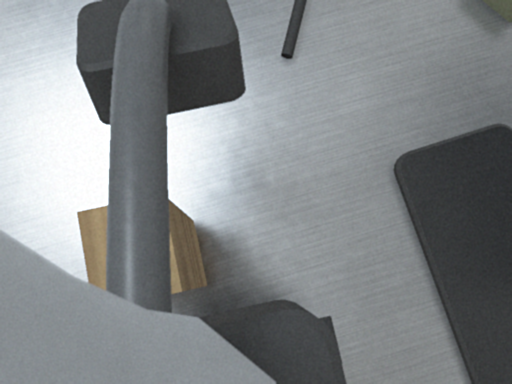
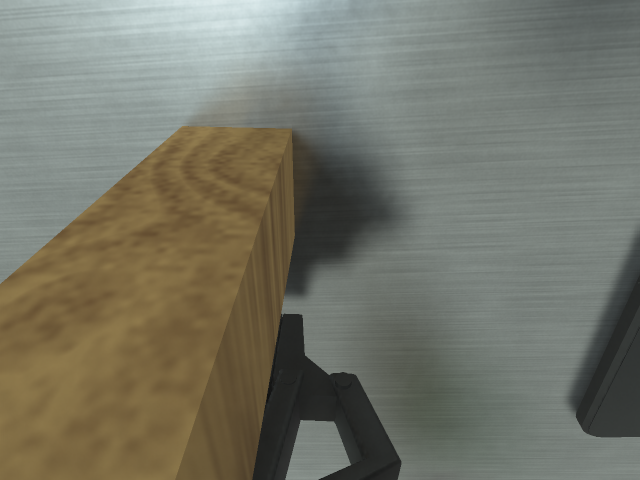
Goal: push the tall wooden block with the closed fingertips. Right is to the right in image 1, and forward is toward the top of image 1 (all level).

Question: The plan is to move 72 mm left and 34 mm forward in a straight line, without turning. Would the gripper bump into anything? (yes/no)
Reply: yes
